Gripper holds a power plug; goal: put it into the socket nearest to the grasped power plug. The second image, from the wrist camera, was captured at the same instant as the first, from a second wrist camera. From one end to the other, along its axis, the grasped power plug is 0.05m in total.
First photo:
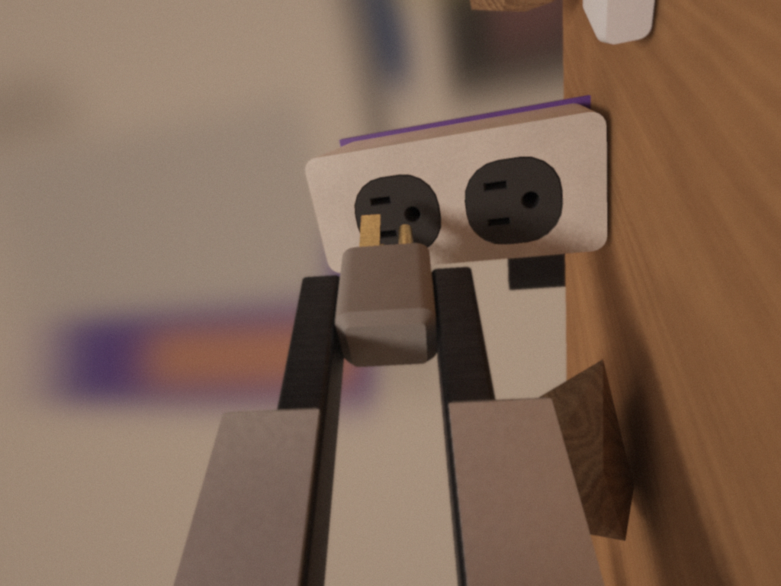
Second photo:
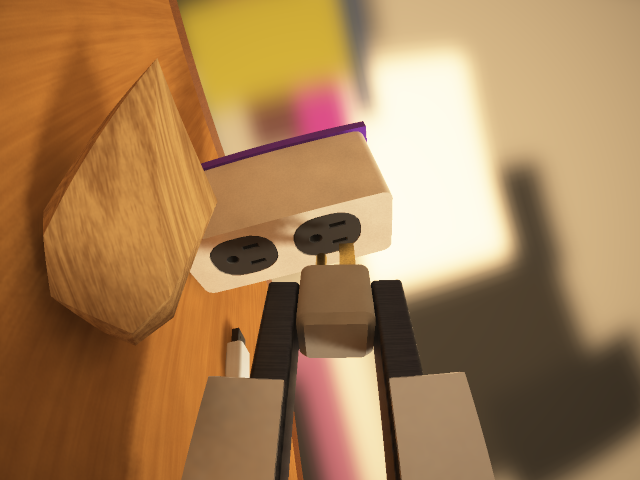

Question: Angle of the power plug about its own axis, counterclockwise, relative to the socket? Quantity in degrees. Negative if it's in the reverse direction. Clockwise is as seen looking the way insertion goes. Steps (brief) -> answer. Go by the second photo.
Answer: Across its tip, its midline runs from (316, 256) to (353, 256)
Matched to the socket, that would run from (316, 258) to (352, 253)
So it's rolled about 8° clockwise
So: -8
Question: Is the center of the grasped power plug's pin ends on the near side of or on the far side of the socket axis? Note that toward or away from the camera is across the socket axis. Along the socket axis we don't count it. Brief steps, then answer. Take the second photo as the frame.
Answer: The second photo: tip at (334, 256), socket at (327, 235)
The first photo: tip at (388, 230), socket at (397, 216)
Let g be the gap along the axis, d the offset away from the second photo's camera, and s the offset to the right in the second photo
s ≈ 0.4 mm
In the second photo it looks 9.8 mm out along the axis: 0.8 g + 0.6 d = 9.8
In the first photo it looks 5.5 mm out along the axis: 0.35 g - 0.6 d + 0.72 s = 5.5
Solving: g = 13.1 mm, d = -1.1 mm
So: Near side
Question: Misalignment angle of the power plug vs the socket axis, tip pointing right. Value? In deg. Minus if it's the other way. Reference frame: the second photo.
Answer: +8
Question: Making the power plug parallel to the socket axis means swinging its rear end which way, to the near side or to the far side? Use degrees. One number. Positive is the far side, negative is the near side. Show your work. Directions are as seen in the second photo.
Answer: If it were straight, the power plug would be seen about 57° from end-on
It's seen about 35° from end-on
Its rear end leans 57 - 35 = 22° to the near side, so its tip points to the far side
So: +22
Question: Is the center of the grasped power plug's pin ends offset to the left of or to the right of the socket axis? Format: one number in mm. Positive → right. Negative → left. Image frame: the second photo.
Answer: +0.4
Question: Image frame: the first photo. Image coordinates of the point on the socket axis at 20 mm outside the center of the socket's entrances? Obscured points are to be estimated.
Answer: (383, 233)
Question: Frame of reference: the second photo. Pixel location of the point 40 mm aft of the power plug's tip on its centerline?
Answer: (335, 321)
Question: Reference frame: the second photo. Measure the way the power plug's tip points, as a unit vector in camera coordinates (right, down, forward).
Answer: [0.01, -0.53, 0.84]
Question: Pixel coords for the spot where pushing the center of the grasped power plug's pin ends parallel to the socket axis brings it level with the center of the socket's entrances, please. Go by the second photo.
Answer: (328, 233)
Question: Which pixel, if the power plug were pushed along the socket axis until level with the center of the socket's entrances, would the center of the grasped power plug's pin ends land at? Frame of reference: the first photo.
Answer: (396, 219)
